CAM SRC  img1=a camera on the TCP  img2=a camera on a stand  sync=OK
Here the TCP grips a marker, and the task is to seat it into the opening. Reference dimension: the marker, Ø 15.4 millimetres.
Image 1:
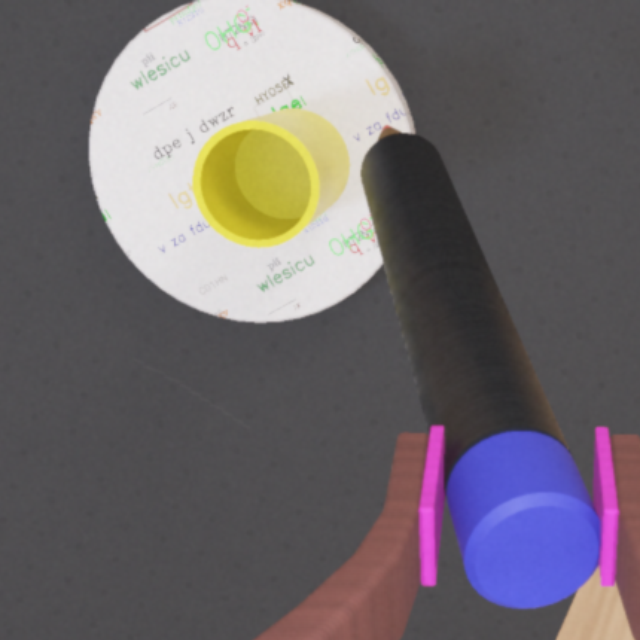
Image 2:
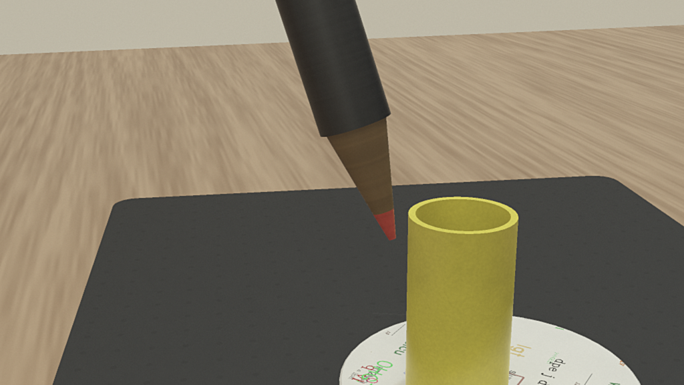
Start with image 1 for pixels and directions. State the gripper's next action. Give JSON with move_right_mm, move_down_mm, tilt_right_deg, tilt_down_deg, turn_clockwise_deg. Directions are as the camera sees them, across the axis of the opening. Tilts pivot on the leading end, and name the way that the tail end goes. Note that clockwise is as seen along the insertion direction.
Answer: {"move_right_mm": -27.5, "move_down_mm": 11.6, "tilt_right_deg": -12, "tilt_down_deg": -15, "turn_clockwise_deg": 0}
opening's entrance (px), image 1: x=255, y=185
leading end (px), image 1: x=386, y=128
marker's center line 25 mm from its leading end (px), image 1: x=402, y=172
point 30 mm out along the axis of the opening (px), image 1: x=222, y=203
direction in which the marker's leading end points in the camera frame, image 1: [-0.22, -0.50, 0.84]
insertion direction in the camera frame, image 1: [-0.02, -0.27, 0.96]
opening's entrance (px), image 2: x=462, y=214
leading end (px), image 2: x=392, y=238
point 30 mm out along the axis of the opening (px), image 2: x=467, y=90
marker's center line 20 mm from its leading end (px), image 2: x=363, y=150
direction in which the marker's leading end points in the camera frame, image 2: [0.31, 0.93, 0.18]
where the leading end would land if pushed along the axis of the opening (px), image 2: x=392, y=252
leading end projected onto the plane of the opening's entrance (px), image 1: x=388, y=127
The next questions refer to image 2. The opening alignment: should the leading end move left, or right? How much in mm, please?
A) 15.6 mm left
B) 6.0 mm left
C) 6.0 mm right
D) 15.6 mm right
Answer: D
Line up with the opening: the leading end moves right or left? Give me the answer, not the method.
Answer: right
